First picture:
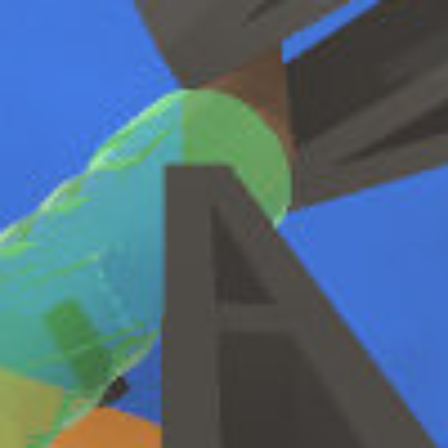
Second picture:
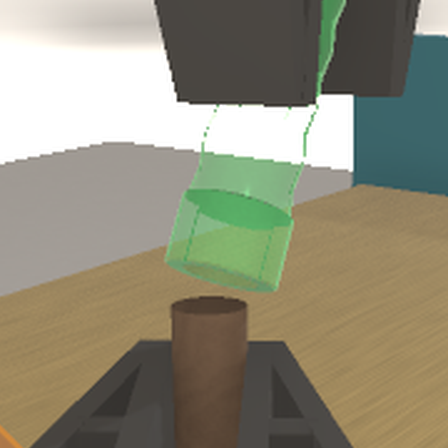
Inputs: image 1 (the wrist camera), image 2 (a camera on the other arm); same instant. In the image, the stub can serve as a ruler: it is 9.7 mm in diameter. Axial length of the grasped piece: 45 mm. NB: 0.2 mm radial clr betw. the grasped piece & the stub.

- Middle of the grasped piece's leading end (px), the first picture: (211, 169)
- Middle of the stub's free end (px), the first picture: (237, 154)
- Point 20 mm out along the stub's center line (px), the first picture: (244, 269)
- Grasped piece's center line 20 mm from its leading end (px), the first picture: (100, 269)
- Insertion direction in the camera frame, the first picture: [0.02, -0.35, 0.94]
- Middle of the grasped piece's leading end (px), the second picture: (220, 276)
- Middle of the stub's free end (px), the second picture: (209, 305)
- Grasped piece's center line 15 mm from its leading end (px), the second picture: (249, 166)
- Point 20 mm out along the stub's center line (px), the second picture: (206, 147)
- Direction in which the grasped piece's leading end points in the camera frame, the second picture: [-0.24, 0.95, -0.21]
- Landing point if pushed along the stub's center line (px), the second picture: (220, 301)
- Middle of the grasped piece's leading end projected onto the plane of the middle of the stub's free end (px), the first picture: (210, 152)
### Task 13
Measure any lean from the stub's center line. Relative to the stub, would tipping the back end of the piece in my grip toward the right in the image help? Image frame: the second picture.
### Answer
No
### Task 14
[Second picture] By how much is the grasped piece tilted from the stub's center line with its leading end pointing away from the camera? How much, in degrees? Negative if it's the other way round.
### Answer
-21
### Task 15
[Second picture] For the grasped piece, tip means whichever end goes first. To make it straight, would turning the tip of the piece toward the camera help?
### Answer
No
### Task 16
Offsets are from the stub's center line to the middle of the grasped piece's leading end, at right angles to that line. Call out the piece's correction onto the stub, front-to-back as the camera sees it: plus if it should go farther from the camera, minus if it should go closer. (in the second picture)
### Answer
-1.8 mm
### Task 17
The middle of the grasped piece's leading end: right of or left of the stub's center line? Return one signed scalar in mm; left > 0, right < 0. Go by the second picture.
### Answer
-1.5
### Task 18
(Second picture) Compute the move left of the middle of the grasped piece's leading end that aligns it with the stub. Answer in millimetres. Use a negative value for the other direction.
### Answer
+1.5
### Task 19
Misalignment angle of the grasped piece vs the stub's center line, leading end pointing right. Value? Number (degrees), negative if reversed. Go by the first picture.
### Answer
+26
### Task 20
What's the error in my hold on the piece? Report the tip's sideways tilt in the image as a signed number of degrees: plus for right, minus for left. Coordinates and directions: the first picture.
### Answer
26°
